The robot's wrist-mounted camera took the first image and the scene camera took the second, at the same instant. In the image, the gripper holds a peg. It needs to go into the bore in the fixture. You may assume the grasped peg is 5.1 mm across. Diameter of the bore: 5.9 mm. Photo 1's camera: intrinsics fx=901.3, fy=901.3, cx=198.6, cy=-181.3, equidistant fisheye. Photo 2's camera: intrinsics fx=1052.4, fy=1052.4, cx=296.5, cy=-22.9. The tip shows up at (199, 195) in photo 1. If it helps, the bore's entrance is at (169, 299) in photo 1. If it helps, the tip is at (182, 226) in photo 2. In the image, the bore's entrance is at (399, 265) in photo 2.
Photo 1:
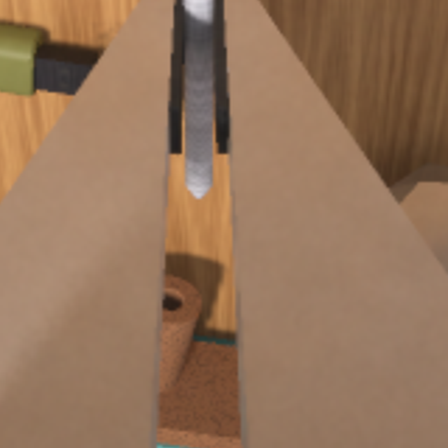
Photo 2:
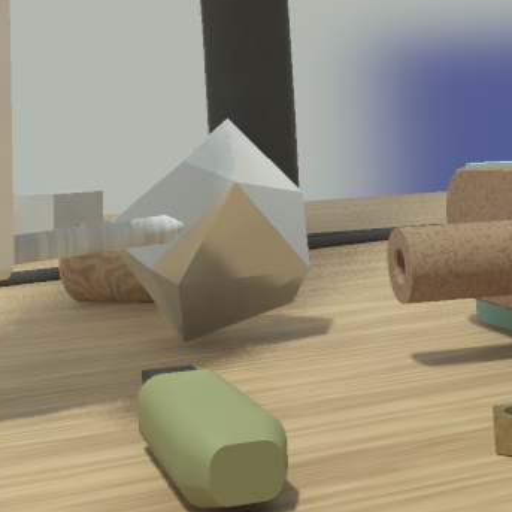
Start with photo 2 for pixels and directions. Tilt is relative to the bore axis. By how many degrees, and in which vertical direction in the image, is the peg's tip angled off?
4° up
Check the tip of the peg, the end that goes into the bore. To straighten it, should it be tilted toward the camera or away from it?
Toward the camera
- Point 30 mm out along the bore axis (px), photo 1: (193, 207)
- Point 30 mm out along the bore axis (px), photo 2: (249, 276)
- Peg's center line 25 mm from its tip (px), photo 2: (48, 245)
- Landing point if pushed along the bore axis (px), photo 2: (397, 213)
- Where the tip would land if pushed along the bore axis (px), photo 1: (162, 332)
